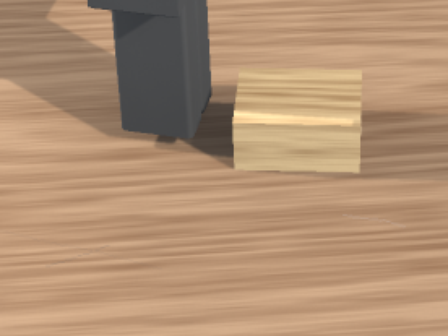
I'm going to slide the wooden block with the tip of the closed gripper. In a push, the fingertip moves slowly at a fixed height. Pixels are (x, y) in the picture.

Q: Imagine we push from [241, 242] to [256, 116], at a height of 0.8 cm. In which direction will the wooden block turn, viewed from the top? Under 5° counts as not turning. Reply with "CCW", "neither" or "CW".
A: CW
